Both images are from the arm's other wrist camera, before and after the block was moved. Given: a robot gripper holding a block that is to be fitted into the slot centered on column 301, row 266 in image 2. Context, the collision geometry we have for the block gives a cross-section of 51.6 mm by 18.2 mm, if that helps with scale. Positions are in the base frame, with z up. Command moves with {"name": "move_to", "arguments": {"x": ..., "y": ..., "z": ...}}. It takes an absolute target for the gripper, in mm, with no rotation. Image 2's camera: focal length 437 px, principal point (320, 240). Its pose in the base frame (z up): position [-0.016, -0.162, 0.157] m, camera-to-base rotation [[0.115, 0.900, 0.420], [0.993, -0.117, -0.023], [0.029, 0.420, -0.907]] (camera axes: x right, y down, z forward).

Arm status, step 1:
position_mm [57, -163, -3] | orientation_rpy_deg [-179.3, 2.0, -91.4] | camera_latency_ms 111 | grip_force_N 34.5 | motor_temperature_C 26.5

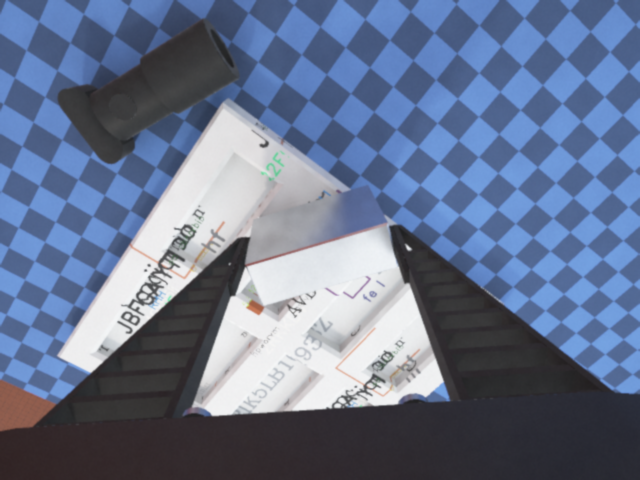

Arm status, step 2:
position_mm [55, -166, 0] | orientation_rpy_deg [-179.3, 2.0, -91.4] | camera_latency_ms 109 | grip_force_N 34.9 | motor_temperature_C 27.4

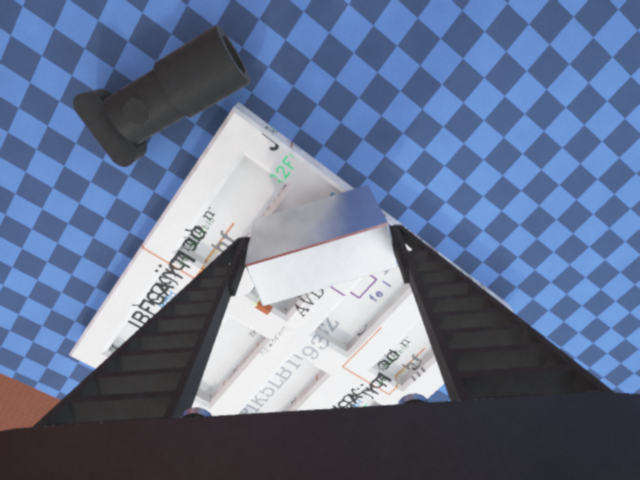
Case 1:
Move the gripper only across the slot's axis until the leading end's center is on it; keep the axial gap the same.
{"name": "move_to", "arguments": {"x": 79, "y": -176, "z": 0}}

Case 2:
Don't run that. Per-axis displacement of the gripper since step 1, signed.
[-2, -3, 3]

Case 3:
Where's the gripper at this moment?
[55, -166, 0]

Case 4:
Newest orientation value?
[-179.3, 2.0, -91.4]
